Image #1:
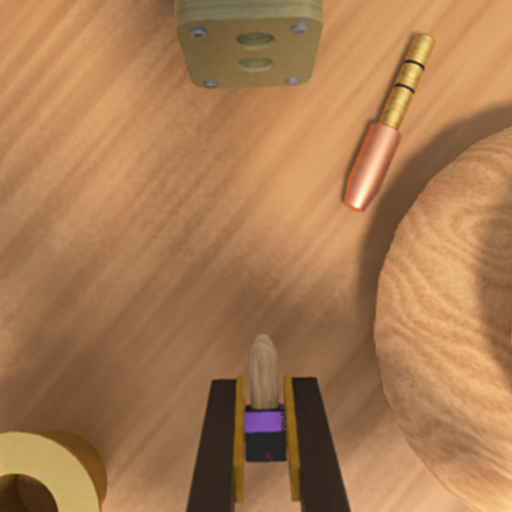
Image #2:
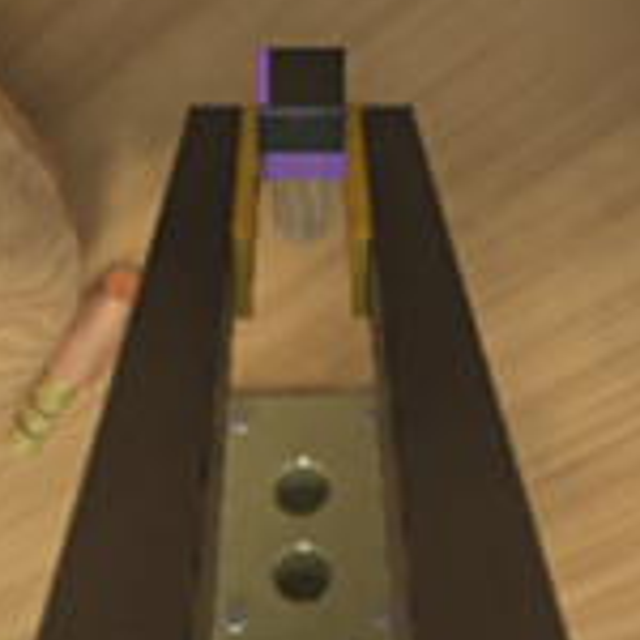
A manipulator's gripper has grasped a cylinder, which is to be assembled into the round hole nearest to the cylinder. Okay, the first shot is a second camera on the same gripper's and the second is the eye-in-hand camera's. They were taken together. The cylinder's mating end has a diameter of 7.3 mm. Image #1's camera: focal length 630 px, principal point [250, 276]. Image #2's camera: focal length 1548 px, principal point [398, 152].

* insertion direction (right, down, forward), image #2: [-0.05, 0.63, 0.77]
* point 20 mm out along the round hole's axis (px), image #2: [302, 428]
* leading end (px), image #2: [302, 239]
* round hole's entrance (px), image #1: [255, 64]

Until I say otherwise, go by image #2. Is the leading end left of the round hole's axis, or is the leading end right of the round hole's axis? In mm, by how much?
right, 0.1 mm
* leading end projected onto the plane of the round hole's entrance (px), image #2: [303, 492]
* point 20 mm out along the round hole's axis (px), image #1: [257, 139]
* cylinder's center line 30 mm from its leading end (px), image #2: [301, 88]
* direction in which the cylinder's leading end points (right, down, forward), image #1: [-0.03, -1.00, 0.04]

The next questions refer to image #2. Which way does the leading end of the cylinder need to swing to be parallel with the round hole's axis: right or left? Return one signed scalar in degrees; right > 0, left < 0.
0
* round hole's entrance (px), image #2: [302, 488]
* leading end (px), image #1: [262, 334]
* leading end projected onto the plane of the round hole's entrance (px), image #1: [254, 63]
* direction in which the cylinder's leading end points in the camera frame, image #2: [-0.04, 0.63, 0.77]
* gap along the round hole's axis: 71.6 mm

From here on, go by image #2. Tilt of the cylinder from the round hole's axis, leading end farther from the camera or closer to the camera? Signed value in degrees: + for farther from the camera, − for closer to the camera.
0

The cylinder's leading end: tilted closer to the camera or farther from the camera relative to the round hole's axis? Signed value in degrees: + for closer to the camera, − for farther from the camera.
0
